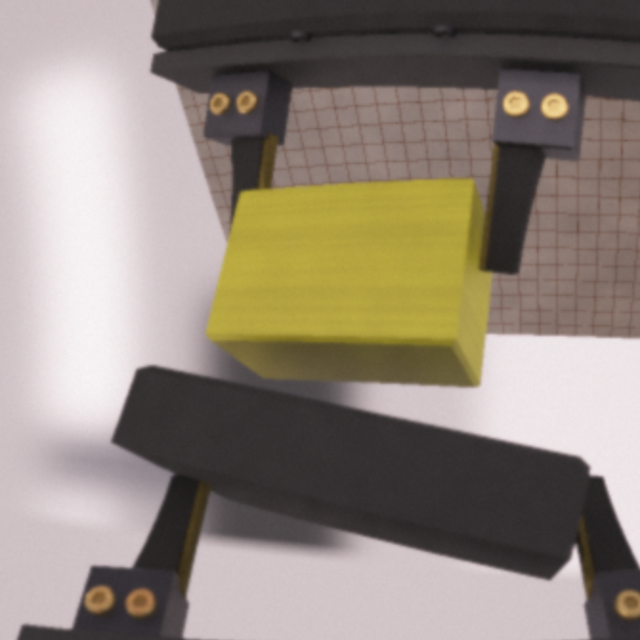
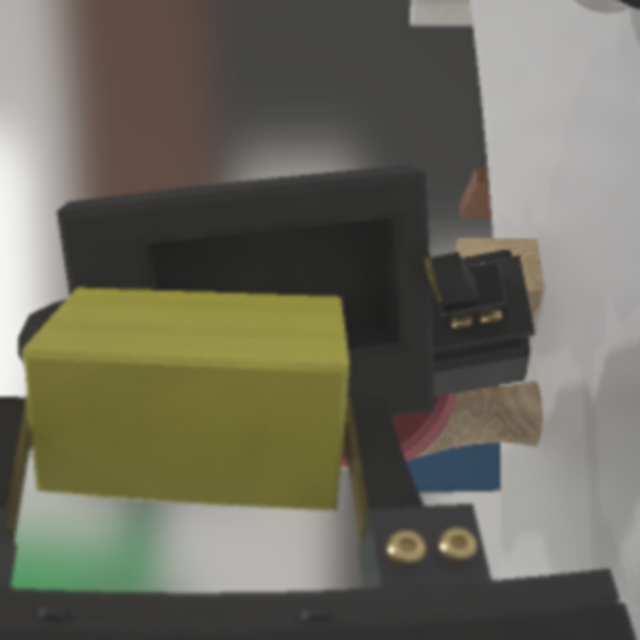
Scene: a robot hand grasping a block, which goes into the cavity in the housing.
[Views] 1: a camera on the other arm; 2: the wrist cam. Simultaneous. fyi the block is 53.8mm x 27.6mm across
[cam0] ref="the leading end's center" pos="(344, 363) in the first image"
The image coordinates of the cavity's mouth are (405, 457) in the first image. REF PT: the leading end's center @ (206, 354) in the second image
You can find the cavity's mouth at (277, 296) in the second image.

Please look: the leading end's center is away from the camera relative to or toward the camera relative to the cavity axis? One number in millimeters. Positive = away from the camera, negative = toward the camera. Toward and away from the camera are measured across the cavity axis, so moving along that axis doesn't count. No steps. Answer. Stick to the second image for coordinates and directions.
5.8
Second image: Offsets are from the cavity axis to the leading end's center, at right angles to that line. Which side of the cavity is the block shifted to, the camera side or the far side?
The far side, 5.8 mm.
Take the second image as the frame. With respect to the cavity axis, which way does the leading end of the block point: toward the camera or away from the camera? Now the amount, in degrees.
1.5° toward
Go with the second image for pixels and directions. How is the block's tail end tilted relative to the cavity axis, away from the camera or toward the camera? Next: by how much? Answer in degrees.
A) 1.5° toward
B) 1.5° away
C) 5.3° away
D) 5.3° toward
B
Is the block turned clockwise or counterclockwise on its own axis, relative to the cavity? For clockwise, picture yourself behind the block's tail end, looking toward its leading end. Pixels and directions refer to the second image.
Clockwise
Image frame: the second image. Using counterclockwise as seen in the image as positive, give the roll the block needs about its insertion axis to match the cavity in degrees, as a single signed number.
6.6
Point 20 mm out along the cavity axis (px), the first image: (428, 369)
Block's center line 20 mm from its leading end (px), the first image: (358, 278)
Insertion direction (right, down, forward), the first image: [-0.26, 0.94, -0.24]
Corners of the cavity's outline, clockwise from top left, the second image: (144, 246), (395, 219), (401, 345), (162, 371)
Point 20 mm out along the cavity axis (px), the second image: (285, 323)
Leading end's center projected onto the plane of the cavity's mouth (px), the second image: (206, 332)
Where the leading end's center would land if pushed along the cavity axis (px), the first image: (323, 432)
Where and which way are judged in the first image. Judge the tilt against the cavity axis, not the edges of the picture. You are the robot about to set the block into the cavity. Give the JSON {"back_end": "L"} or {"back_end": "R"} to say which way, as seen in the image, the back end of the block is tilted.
{"back_end": "L"}
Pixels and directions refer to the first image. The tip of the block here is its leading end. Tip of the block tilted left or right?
Right
